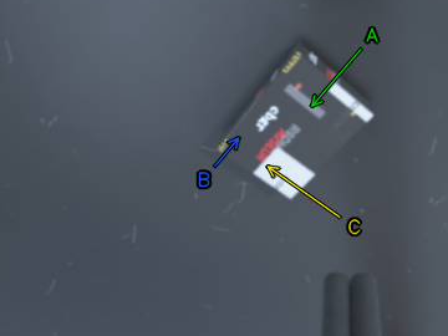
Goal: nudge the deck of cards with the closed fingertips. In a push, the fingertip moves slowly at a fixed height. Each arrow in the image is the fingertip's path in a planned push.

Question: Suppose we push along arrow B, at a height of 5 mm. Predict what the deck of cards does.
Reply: It slides, and turns clockwise by about 10° (seen from above).
